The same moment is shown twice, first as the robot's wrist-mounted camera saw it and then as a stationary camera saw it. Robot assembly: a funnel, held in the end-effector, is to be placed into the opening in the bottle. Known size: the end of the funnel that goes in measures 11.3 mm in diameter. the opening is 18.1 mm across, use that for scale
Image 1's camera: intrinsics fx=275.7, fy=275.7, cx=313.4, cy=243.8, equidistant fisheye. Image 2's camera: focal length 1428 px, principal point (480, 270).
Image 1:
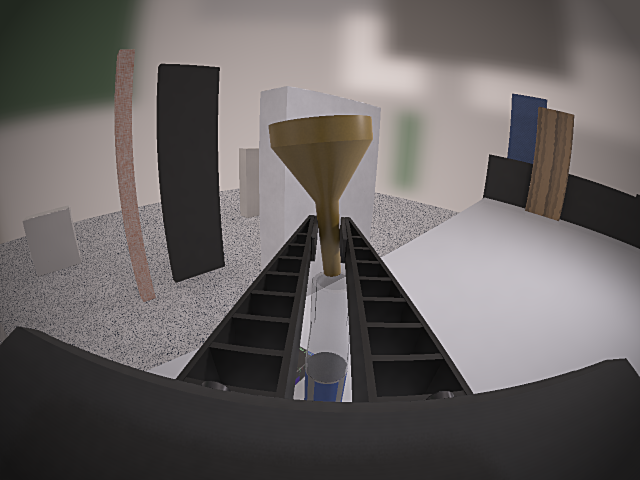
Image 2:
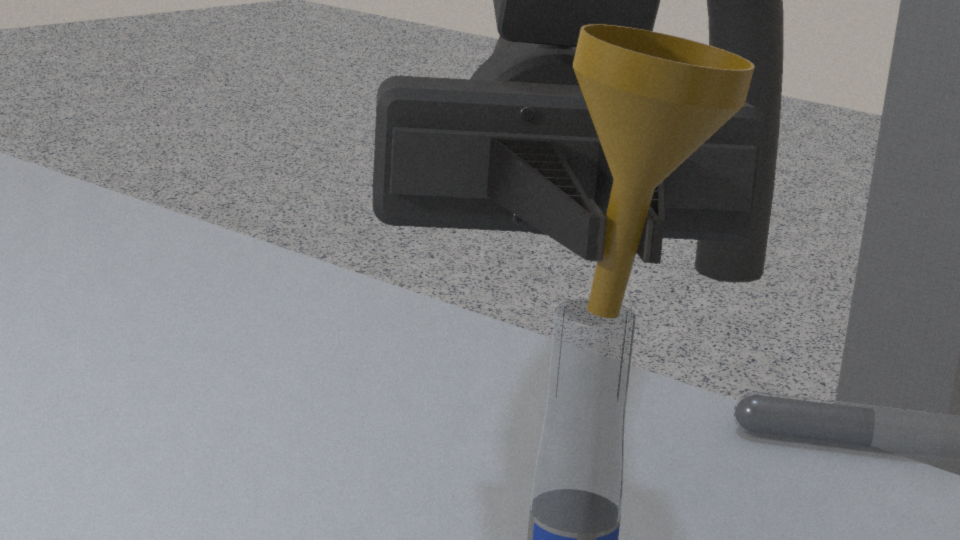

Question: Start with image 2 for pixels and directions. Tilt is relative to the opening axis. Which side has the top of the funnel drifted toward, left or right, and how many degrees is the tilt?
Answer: Right, 7°

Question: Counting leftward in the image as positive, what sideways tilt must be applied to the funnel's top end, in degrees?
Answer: 7°

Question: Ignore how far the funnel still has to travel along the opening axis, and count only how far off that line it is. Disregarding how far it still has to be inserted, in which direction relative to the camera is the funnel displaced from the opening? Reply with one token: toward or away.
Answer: toward

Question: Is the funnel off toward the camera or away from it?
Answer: toward

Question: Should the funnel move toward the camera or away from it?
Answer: away

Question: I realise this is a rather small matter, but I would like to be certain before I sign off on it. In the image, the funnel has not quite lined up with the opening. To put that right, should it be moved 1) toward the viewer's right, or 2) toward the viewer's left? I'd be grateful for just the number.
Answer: 2
